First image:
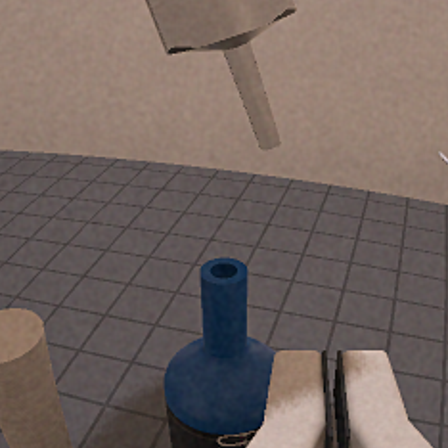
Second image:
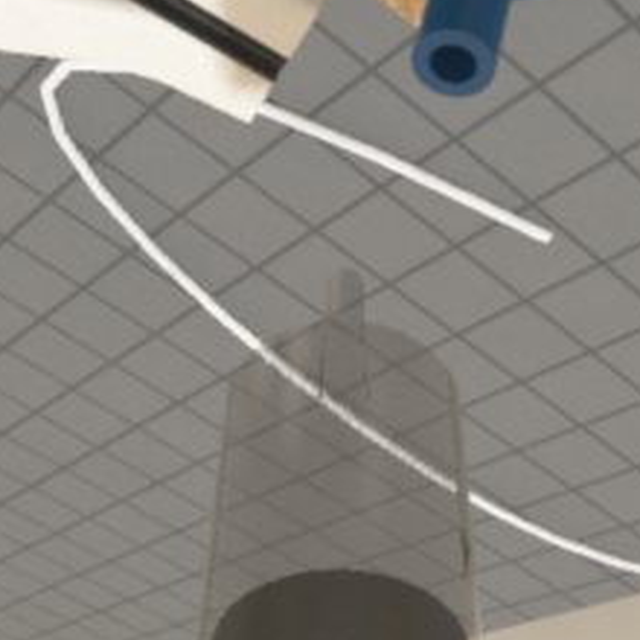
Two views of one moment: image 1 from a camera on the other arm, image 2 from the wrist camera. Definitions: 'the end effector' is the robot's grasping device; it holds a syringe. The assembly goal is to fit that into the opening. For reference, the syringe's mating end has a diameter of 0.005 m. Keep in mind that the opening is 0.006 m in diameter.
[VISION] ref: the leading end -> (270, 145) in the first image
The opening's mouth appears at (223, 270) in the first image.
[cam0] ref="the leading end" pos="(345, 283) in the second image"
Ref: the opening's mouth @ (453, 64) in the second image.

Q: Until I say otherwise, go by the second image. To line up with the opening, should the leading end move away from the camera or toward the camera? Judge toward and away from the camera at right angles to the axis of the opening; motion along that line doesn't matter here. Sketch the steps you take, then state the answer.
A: The second image: leading end at (345, 283), opening at (453, 64)
The first image: leading end at (270, 145), opening at (223, 270)
Let g be the gap along the axis, d the offset away from the second image's camera, and s the offset to the right in the second image
s ≈ -5.5 mm
In the second image it looks 25.8 mm out along the axis: 0.67 g + 0.74 d + 0.02 s = 25.8
In the first image it looks 8.8 mm across the axis (right is positive): 0.97 d - 0.23 s = 8.8
Solving: g = 30.1 mm, d = 7.8 mm
Answer: toward
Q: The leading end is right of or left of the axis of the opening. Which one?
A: left
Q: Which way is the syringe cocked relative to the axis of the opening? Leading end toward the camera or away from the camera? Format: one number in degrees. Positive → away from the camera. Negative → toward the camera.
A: +18
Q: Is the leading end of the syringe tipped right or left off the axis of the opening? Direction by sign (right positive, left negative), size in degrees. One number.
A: -9
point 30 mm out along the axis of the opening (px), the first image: (222, 138)
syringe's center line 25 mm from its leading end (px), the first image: (226, 17)
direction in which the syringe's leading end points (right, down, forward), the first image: [0.30, 0.76, 0.57]
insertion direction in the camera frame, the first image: [-0.04, 0.77, 0.64]
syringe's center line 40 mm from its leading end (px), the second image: (341, 541)
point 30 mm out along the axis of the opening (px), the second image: (405, 253)
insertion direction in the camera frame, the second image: [0.21, -0.83, 0.52]
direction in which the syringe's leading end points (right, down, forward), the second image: [0.00, -0.66, 0.75]
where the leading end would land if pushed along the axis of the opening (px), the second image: (396, 98)
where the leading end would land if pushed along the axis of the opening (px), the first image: (265, 279)
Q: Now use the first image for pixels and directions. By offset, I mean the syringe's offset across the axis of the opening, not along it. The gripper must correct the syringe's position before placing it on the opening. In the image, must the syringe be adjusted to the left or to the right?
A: To the left
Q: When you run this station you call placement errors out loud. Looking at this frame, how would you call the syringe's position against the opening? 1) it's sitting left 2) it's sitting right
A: 2
